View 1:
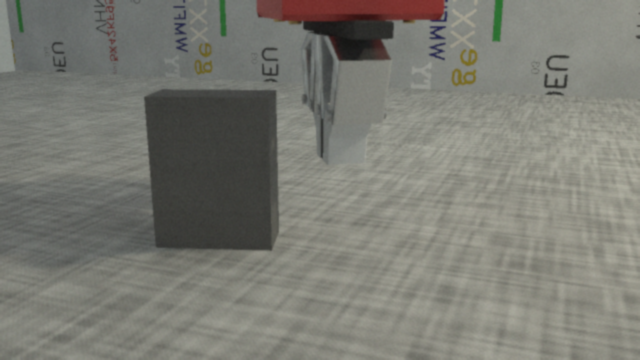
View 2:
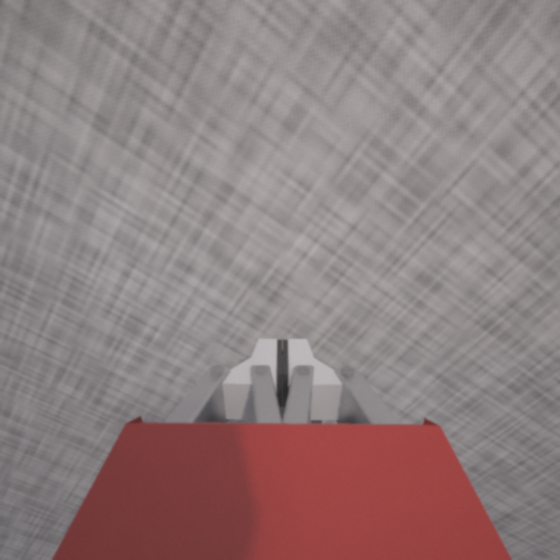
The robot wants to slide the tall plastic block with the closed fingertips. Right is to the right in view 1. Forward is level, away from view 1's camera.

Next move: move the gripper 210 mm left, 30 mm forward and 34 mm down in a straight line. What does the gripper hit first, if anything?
The tall plastic block
